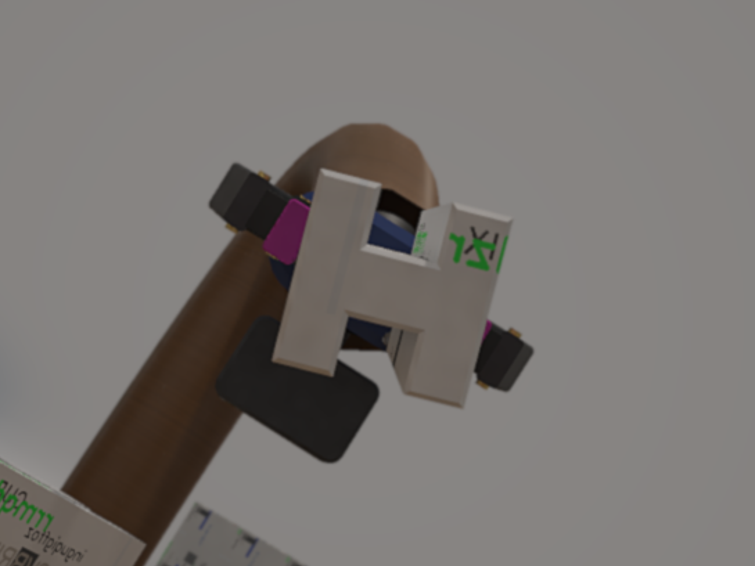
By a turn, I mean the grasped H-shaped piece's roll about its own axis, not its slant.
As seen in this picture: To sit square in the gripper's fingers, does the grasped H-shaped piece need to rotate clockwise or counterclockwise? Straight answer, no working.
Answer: Clockwise
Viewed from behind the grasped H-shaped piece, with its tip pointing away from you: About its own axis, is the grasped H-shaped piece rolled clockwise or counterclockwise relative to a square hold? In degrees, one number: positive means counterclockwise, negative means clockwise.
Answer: -18
